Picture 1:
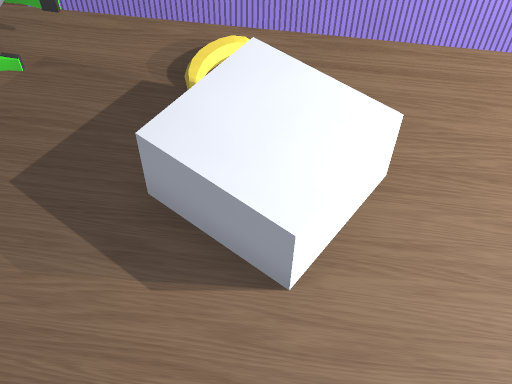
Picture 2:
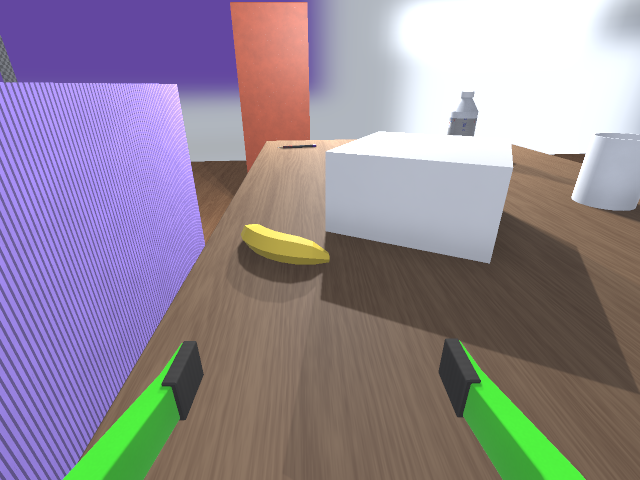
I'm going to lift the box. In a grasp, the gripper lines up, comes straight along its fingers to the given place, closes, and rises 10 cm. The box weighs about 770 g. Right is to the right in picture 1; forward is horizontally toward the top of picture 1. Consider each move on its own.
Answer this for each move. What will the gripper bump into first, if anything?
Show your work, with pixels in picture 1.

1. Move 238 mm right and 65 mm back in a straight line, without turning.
Path of the gripper's tip: [40, 32] to [242, 72]
Height above the table: 54 mm to 54 mm
After 221 mm, a finger hits the box at [207, 98].
Answer: The box

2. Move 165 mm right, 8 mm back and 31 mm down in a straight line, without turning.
Path of the gripper's tip: [40, 32] to [182, 59]
Height above the table: 54 mm to 22 mm
After 132 mm, the body of the gripper hits the table at [53, 57].
Answer: The table
